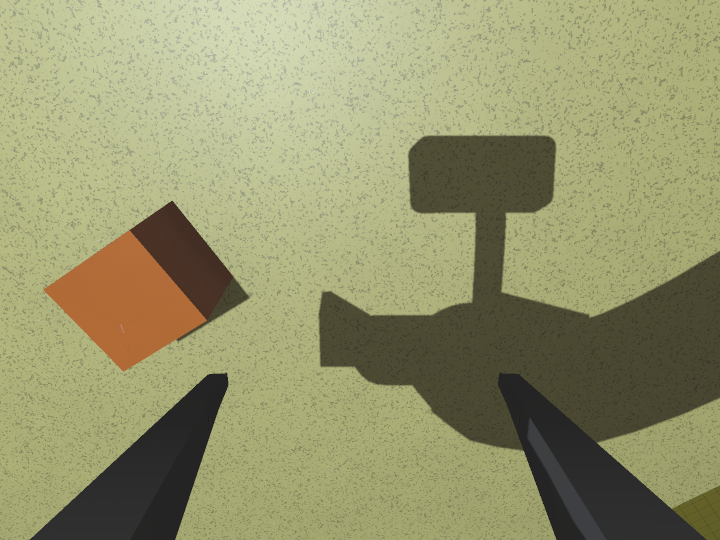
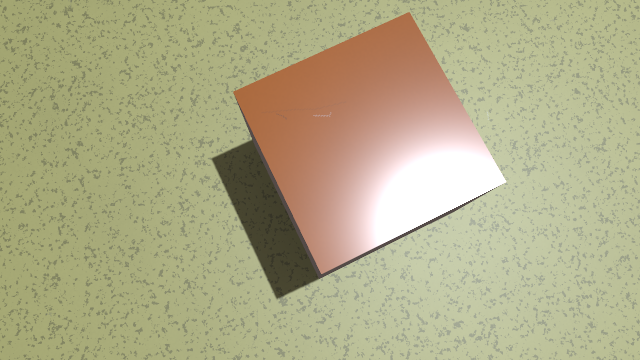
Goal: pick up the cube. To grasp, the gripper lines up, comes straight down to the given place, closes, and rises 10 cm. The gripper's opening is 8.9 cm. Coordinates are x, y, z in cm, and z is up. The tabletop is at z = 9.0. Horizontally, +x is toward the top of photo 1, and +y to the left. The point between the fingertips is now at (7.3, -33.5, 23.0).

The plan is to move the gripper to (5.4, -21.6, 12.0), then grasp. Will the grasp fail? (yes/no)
no

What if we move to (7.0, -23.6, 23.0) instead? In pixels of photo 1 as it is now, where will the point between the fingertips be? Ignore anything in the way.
(64, 388)

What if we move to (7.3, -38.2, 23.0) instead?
(505, 379)

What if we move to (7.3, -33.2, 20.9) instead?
(353, 345)

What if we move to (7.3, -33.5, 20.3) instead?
(362, 337)

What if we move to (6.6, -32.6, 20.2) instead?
(339, 352)

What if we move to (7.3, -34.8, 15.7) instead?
(389, 287)

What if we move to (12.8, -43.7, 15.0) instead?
(593, 167)
